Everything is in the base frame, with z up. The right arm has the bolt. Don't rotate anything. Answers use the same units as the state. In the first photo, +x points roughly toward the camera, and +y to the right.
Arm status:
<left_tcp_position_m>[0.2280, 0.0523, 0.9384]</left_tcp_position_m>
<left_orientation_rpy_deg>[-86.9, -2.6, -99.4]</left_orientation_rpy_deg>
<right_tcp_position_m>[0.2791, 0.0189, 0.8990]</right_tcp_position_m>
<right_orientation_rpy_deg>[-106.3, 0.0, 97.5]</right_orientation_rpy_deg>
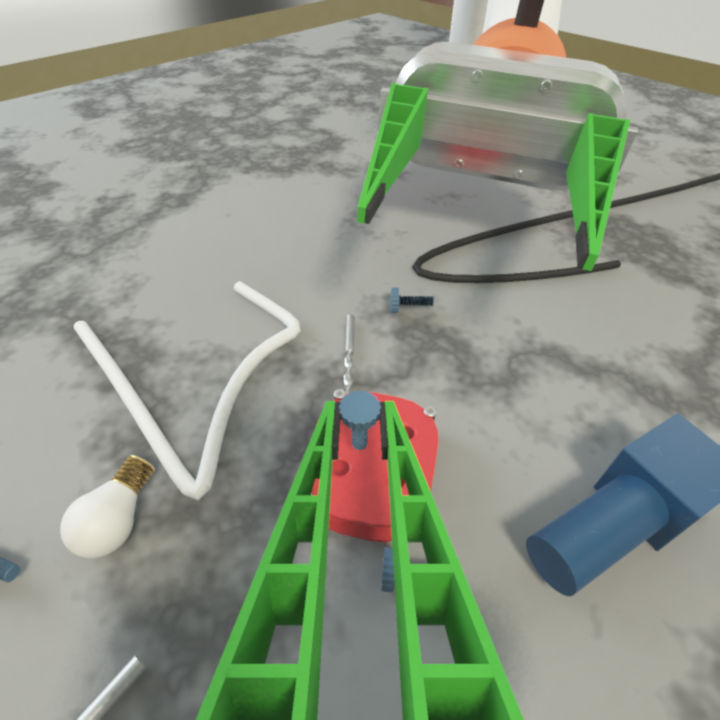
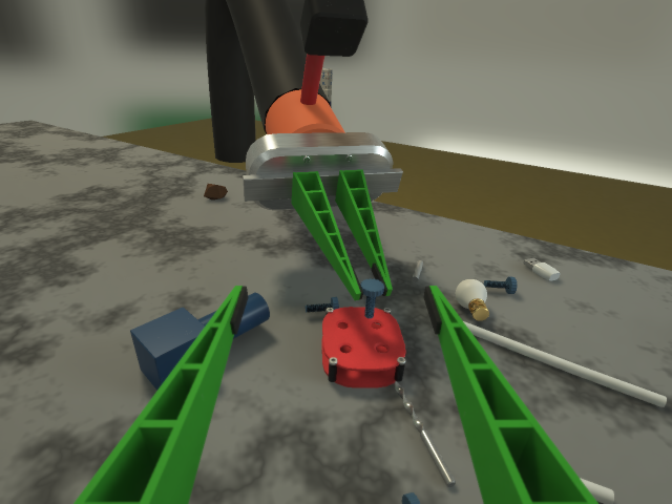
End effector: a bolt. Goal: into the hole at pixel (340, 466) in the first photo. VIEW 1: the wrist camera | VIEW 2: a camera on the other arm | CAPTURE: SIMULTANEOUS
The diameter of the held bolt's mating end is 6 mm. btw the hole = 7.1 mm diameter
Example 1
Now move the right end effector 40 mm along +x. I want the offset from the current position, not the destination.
[0.0400, 0.0000, 0.0000]

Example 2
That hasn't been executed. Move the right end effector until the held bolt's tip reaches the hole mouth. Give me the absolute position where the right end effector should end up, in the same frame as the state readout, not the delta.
[0.2835, 0.0118, 0.8880]
